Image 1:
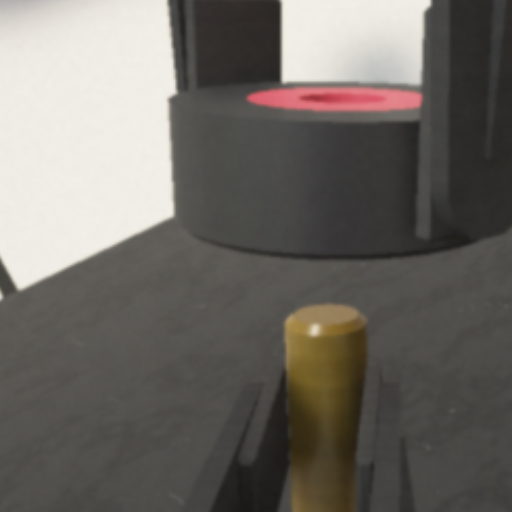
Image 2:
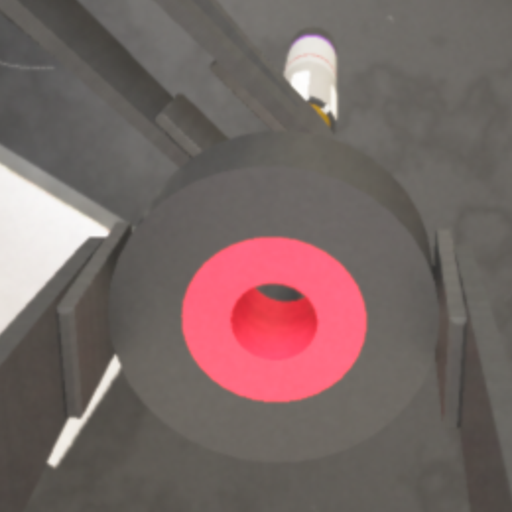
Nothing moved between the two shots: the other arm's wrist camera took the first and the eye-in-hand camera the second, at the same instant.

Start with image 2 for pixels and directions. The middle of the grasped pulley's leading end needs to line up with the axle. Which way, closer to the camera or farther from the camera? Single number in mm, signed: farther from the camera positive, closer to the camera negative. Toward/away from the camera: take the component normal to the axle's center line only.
-2.4
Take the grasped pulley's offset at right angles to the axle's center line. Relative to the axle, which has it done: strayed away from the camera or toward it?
away
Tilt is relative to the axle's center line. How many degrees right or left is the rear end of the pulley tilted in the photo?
2° left.
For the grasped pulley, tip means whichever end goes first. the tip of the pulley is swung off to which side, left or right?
right
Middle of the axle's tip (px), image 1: (325,314)
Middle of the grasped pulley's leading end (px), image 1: (342,215)
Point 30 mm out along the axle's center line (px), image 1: (319,55)
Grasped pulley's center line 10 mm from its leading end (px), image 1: (342,130)
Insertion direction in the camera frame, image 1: [0.00, 0.97, 0.24]
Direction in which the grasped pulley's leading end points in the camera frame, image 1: [-0.02, 0.96, 0.27]
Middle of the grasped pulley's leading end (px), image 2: (285,267)
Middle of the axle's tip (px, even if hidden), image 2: (295,214)
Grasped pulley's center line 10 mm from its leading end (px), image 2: (277,306)
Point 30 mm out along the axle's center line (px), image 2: (282,326)
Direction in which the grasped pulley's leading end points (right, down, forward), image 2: [-0.01, -0.27, 0.96]
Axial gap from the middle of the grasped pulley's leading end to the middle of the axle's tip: 11.7 mm
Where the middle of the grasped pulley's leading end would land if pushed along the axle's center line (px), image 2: (289,229)
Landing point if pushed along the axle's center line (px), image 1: (344,311)
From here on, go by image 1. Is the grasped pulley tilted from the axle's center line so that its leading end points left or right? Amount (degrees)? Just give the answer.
1 degree left
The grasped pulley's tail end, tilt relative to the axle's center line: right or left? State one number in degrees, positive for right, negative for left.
1
